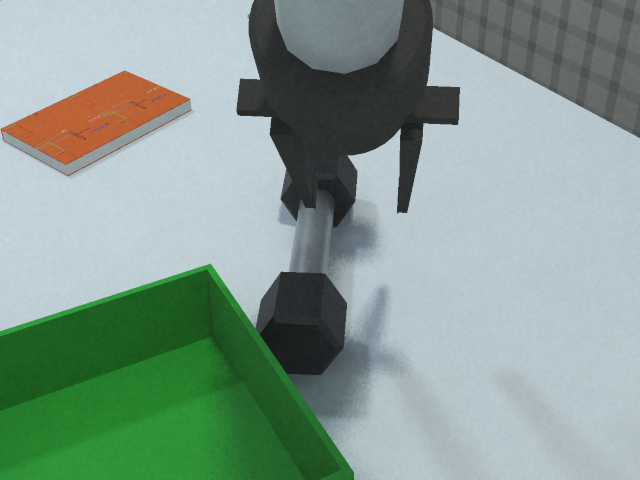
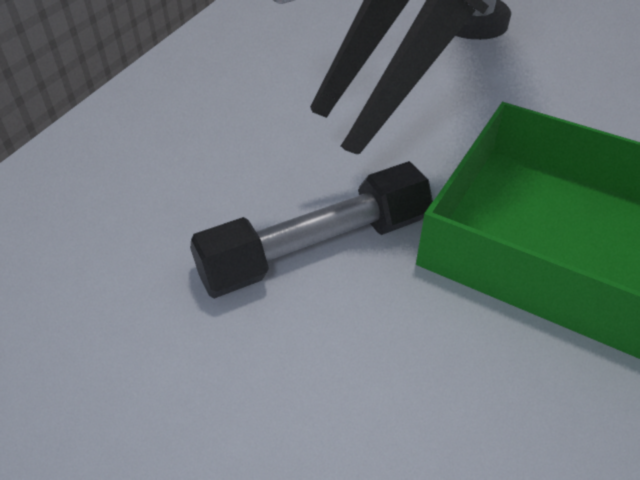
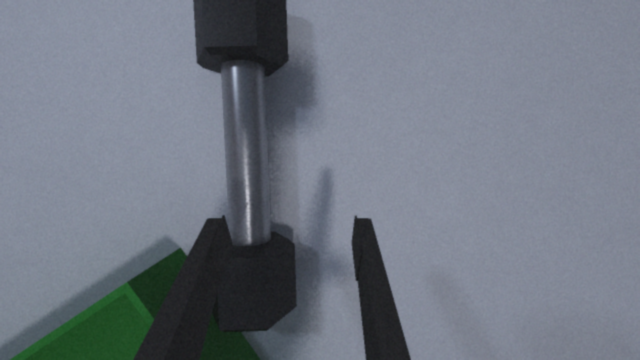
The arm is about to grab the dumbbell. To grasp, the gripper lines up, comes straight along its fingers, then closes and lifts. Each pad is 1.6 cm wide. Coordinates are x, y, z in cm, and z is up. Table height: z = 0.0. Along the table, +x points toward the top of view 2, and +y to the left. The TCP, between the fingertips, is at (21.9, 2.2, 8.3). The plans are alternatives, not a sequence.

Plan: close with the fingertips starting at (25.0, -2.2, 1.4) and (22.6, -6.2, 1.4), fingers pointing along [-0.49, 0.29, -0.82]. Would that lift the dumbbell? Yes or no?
No

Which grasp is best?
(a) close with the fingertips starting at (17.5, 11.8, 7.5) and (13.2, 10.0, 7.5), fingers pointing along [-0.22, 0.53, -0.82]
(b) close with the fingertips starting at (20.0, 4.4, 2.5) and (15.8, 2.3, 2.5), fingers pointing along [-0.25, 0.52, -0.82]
(b)

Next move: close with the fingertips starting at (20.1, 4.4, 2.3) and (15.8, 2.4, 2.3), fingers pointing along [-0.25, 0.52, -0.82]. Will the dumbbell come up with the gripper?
Yes.

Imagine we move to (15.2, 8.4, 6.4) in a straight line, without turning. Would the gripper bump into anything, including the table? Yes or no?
No

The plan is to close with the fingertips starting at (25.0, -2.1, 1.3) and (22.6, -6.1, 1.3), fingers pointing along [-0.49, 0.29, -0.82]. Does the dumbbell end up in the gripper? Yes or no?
No

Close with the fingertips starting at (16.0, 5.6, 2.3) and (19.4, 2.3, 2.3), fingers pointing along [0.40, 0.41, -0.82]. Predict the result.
A finger hits the dumbbell on the way in.

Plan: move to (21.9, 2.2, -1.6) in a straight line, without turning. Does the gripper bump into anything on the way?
Yes.

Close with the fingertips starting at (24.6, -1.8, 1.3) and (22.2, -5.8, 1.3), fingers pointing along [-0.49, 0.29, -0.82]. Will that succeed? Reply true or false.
false

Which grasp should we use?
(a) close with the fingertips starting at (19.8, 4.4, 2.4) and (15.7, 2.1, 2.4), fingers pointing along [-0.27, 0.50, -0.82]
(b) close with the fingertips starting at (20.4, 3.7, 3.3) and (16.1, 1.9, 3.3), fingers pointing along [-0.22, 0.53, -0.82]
(a)

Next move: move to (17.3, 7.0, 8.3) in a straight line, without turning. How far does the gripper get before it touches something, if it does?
All the way

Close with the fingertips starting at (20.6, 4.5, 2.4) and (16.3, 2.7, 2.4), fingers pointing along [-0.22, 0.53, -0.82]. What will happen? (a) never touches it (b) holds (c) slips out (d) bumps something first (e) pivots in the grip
b

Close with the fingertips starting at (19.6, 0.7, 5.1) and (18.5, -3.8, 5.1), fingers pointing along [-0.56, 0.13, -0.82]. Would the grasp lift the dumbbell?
No.

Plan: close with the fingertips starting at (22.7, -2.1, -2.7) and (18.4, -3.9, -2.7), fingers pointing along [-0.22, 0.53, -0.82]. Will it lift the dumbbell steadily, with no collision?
No.
